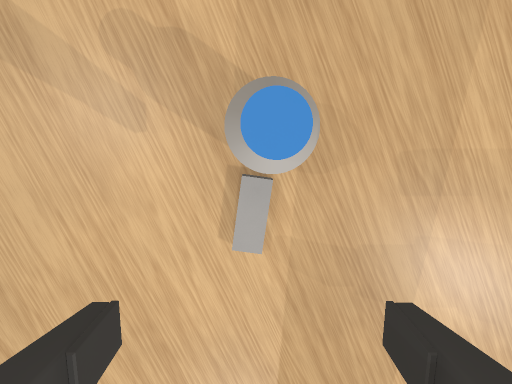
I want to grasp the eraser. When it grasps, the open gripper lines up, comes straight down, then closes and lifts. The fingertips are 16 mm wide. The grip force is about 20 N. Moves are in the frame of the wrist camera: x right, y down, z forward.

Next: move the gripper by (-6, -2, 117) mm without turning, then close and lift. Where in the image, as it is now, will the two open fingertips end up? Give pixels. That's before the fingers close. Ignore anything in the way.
(185, 248) and (305, 249)

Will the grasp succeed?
Yes.
